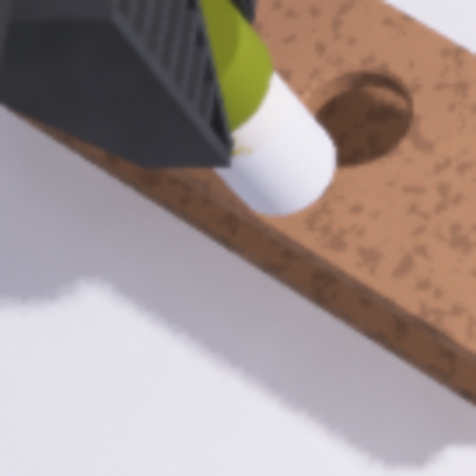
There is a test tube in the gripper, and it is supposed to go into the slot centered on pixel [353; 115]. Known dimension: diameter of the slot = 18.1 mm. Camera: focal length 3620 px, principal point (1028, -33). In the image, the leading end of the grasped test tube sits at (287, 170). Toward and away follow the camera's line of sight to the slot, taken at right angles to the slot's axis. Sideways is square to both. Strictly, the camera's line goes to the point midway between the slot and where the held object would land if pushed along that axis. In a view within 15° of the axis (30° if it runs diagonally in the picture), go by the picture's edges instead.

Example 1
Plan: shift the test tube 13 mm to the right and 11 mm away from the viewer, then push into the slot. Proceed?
No. Swing the test tube's rear end 9° to the right, pivoting on its lower end. Then make that move, and guide it straight in.

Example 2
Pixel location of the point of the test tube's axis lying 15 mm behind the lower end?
(251, 129)

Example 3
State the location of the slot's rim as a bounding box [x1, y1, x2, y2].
[297, 68, 408, 163]

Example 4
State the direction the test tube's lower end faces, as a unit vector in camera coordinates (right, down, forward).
[0.19, 0.47, 0.86]

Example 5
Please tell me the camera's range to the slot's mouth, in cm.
59.5 cm

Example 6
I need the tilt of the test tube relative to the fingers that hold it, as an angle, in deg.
9

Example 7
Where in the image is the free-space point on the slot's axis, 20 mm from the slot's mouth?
(324, 48)

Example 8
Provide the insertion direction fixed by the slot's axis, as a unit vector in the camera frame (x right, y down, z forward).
[0.07, 0.56, 0.83]

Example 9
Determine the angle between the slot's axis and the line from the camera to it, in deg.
35

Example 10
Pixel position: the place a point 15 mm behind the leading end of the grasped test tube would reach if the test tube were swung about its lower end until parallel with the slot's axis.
(263, 120)

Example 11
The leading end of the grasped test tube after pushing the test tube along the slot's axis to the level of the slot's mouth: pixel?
(302, 201)
